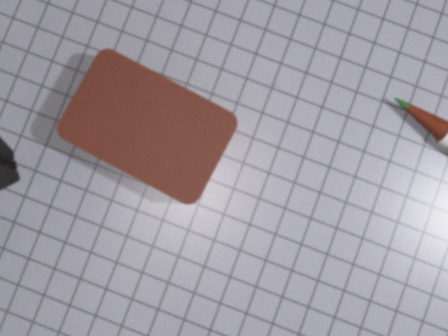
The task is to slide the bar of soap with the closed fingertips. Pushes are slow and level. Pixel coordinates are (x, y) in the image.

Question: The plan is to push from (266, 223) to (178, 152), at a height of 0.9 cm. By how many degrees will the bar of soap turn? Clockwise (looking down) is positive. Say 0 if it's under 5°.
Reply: 0
